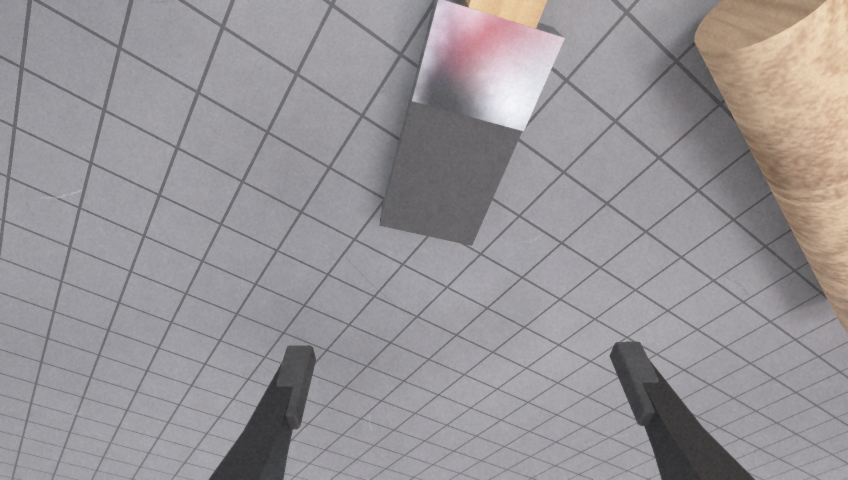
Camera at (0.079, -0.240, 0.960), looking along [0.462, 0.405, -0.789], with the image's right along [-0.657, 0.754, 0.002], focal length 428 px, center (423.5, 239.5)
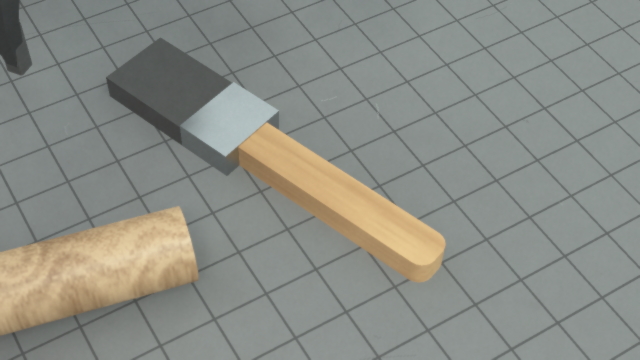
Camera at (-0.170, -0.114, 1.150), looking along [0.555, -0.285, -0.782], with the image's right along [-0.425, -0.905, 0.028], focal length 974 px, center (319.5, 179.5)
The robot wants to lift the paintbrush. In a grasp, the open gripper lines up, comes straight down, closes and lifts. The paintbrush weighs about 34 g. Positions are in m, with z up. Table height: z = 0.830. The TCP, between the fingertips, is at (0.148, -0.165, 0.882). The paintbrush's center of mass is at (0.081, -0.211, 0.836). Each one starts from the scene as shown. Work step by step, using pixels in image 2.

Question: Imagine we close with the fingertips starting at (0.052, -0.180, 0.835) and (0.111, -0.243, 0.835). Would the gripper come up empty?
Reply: Open fingertips: (212, 222) and (295, 80)
Their height above the table: 0.005 m
Way in: clear.
The fingers overlap it by 0.008 m from their tips.
Width at the pads: 0.028 m
Once gripped, the pads press on it about 15° from head-on.
Weight: about 34 g
Center of mass: (255, 145), 0.005 m horizontally from the middle of where it's gripped
The pads can hold that.
Answer: No

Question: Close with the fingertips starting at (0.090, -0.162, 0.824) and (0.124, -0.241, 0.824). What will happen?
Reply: Open fingertips: (140, 184) and (279, 78)
Their height above the table: -0.006 m
Way in: a finger hits the table at (294, 65).
Answer: A finger hits the table on the way in.

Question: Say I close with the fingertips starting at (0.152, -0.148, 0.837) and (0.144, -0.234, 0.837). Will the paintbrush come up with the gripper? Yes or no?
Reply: Open fingertips: (62, 77) and (247, 36)
Their height above the table: 0.007 m
Way in: clear.
The fingers overlap it by 0.005 m from their tips.
They only catch its edge, so the first finger pushes it aside.
Answer: No
